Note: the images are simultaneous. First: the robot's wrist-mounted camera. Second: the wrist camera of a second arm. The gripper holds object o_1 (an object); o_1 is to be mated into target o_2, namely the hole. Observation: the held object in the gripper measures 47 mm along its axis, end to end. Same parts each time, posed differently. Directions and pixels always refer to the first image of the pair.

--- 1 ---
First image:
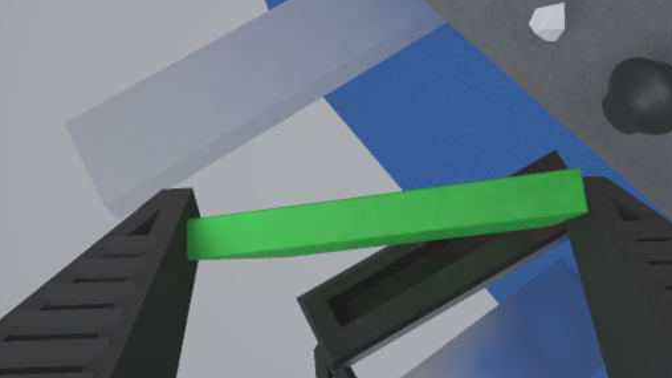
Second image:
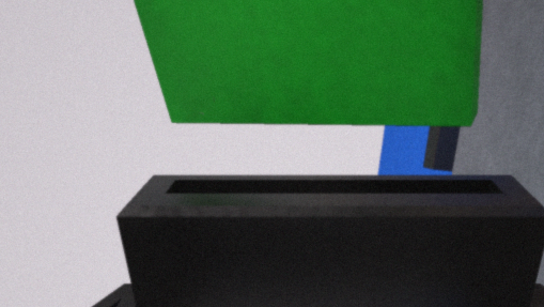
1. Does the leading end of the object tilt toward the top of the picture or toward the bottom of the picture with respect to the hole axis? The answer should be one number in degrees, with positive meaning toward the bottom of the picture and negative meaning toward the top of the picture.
-8
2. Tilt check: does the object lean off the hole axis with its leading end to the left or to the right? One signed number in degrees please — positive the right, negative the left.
4
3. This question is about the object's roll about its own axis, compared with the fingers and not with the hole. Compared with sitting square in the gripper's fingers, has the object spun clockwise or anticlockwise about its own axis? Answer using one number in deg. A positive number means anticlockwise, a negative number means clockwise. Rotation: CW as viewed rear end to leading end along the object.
5
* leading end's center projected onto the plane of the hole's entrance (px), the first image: (414, 236)
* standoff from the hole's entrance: 10.5 mm

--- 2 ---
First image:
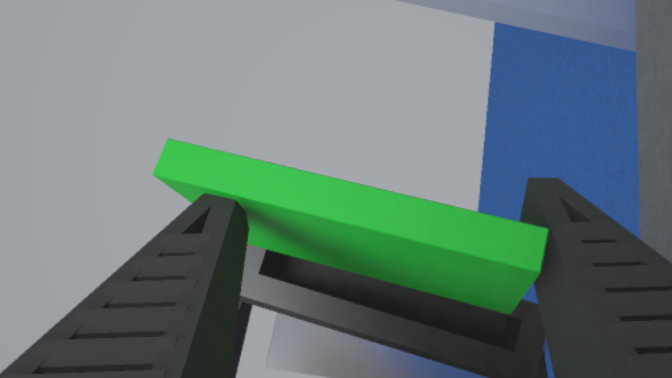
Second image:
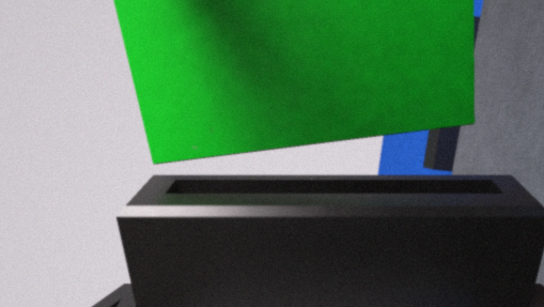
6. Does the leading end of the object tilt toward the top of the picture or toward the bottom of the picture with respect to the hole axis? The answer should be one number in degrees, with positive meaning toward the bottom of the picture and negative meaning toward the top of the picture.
10
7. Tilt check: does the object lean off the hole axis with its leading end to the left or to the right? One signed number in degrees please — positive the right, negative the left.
4
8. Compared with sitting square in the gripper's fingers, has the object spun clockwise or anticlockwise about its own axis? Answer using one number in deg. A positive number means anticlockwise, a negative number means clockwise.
-18
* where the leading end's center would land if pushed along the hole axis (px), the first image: (379, 264)
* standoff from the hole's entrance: 6.3 mm

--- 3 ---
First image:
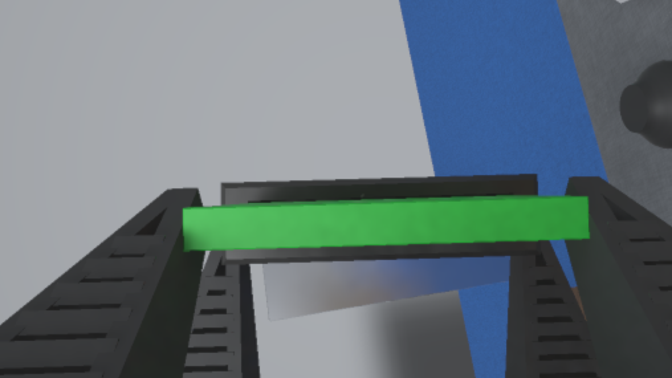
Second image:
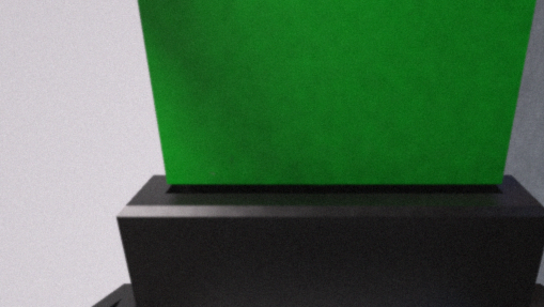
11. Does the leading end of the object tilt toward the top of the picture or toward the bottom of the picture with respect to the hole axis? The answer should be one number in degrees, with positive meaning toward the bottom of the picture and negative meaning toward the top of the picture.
0
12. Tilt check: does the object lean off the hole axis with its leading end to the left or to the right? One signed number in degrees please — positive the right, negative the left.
0
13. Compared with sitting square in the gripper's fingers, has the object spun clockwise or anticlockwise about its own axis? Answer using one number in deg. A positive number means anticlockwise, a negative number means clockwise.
0
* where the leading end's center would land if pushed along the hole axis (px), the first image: (381, 213)
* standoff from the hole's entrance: 1.4 mm
